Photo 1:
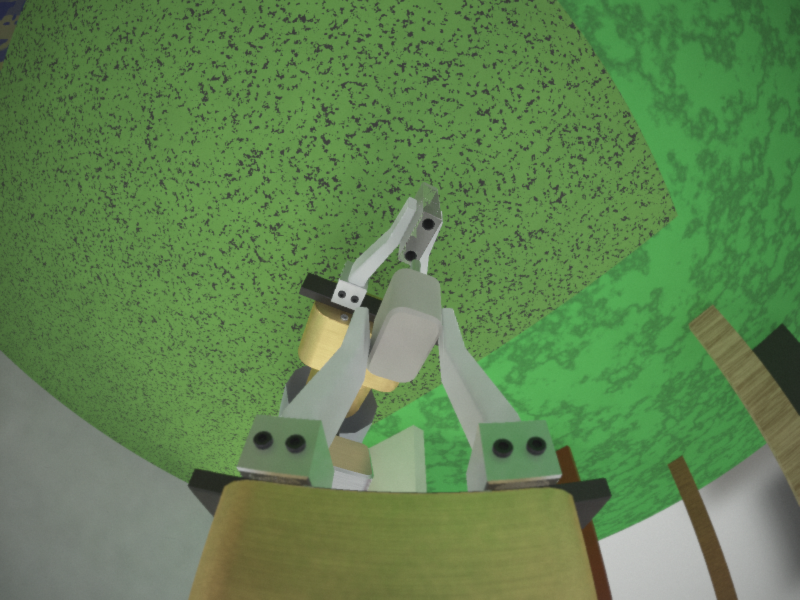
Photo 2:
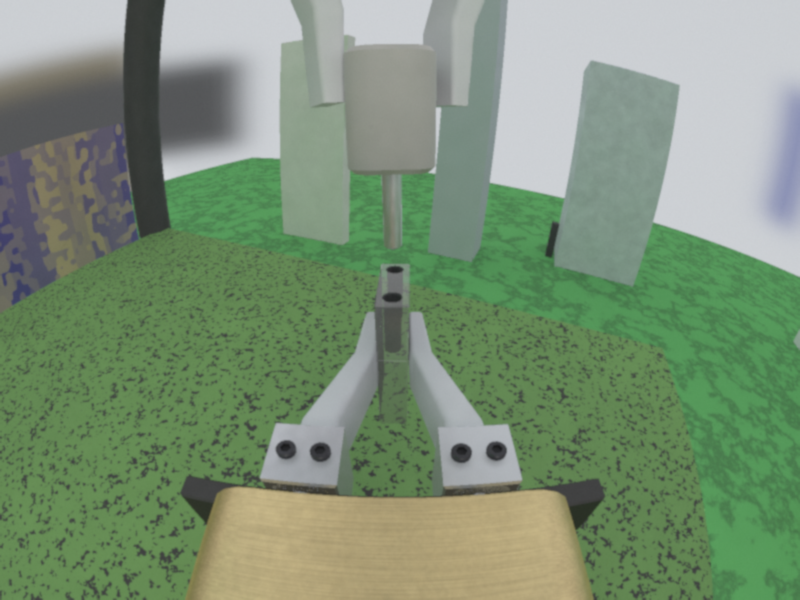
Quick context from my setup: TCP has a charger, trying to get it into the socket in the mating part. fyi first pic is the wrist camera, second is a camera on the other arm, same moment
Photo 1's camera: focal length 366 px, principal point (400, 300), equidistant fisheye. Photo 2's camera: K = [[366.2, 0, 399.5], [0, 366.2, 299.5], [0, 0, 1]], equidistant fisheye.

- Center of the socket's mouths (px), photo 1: (419, 240)
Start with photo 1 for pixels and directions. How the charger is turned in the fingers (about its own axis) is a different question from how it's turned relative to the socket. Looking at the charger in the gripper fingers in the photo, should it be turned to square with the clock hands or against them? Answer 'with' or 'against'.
against
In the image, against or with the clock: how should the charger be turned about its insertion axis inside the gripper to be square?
against the clock
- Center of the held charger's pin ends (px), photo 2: (391, 233)
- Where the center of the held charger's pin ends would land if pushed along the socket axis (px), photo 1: (409, 258)
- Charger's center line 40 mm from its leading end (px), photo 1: (403, 338)
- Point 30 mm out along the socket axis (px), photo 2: (393, 189)
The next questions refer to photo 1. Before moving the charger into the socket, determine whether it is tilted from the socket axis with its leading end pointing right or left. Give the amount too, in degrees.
Right, 1 degree
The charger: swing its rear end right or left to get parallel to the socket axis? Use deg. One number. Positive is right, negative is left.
1
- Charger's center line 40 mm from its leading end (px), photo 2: (388, 79)
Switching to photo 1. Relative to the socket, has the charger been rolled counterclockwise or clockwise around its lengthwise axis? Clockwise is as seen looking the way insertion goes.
Counterclockwise
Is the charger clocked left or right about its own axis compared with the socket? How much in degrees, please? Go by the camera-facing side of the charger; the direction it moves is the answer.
Left, 5 degrees
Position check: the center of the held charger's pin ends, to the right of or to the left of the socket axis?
Left
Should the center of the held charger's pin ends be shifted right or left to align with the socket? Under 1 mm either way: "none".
Right
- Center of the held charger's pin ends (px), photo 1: (407, 280)
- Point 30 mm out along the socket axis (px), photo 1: (418, 271)
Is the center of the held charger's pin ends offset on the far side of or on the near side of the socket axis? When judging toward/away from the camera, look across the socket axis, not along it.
Far side
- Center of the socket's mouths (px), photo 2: (393, 282)
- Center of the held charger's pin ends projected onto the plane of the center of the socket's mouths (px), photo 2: (392, 300)
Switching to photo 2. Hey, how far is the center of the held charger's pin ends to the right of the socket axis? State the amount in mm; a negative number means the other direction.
-0.5
